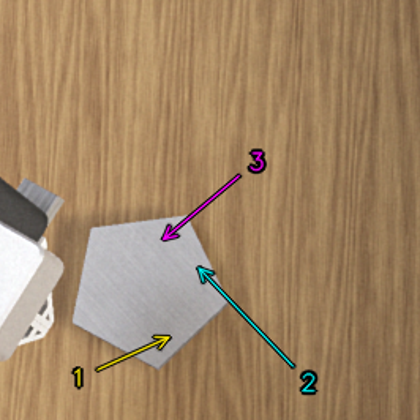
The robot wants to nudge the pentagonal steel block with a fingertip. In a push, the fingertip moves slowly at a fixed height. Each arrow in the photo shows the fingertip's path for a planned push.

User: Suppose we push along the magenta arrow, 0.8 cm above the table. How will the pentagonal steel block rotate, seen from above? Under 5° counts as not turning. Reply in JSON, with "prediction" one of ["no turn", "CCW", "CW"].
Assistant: {"prediction": "CCW"}
